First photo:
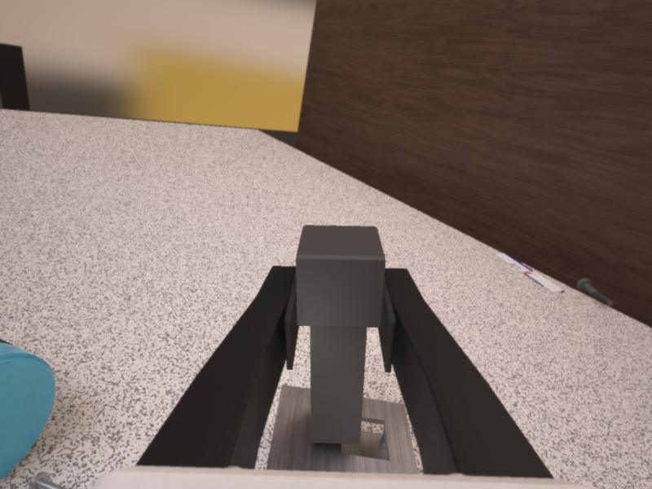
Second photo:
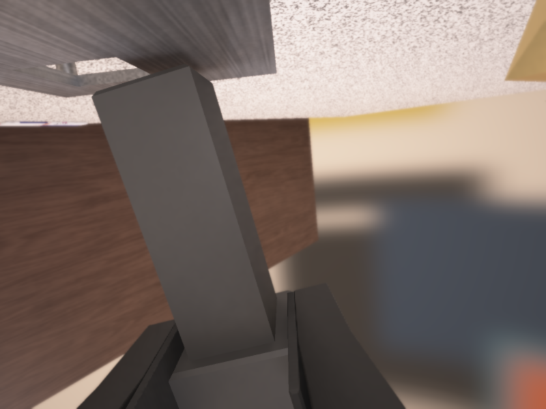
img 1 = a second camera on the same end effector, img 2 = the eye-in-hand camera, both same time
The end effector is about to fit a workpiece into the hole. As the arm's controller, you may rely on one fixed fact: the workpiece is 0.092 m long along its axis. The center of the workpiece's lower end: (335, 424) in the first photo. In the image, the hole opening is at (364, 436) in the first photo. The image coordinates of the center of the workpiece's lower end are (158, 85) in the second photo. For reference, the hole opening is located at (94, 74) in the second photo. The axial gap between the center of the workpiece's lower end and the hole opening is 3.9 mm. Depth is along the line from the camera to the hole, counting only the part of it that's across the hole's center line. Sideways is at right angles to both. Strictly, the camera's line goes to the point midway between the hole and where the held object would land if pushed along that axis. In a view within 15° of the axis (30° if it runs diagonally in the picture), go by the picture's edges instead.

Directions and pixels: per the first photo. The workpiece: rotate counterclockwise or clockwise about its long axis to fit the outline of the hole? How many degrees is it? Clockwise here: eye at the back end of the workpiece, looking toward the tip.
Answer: 0°

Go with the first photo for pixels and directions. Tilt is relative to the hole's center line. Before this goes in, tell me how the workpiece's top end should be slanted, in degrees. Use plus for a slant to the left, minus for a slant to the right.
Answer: -9°
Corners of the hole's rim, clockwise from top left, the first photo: (341, 413), (384, 420), (389, 460), (341, 453)
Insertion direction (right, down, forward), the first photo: [-0.18, 0.90, 0.40]
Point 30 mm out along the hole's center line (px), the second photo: (119, 201)
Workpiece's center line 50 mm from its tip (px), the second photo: (222, 279)
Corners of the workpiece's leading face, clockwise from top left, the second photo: (96, 91), (184, 63), (207, 80), (138, 101)
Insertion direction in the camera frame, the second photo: [-0.10, -0.98, -0.20]
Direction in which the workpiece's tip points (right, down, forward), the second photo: [-0.27, -0.94, -0.19]
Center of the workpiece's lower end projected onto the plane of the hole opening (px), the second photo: (155, 67)
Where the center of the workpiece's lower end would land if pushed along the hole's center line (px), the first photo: (334, 430)

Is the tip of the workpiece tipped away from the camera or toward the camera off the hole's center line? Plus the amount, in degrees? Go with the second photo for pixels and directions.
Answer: Away, 4°
